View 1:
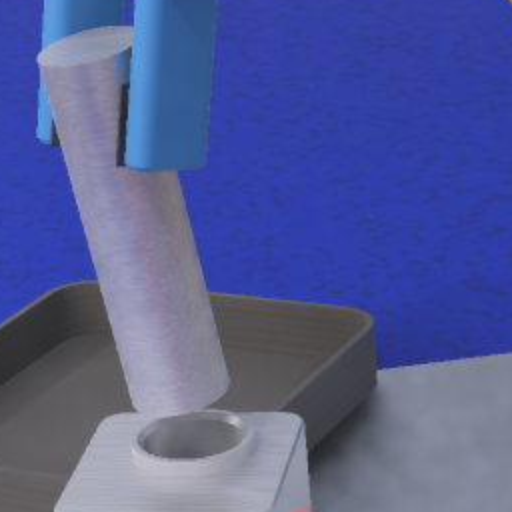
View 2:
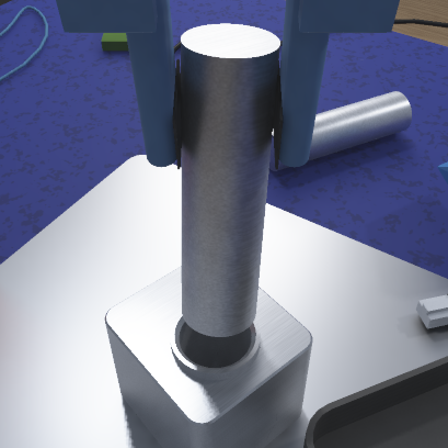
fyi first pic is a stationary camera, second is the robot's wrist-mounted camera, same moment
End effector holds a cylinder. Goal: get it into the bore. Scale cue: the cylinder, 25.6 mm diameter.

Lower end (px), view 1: (181, 391)
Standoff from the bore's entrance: 1.22 cm
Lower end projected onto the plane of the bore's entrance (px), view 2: (219, 331)
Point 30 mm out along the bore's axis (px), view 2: (214, 278)
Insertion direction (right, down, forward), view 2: [0.00, 0.73, 0.68]
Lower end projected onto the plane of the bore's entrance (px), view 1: (185, 434)

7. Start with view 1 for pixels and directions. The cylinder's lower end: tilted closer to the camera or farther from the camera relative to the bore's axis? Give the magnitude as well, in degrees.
Farther, 3 degrees
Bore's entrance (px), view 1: (192, 434)
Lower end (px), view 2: (219, 309)
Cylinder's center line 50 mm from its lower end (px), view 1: (134, 215)

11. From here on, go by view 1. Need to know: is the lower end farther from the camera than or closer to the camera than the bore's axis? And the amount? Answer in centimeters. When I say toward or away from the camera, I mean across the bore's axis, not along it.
Farther, 0.04 cm

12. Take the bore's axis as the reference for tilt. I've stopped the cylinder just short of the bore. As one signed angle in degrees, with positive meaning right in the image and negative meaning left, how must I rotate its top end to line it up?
8°

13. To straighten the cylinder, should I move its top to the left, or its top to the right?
Top to the right
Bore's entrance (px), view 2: (215, 333)
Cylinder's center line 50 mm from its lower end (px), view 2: (224, 186)
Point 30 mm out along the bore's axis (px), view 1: (181, 327)

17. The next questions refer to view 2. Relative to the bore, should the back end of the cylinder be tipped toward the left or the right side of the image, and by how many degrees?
Toward the left side, 3 degrees

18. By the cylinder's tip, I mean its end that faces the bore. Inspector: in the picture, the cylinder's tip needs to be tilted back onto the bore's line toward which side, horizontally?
Right
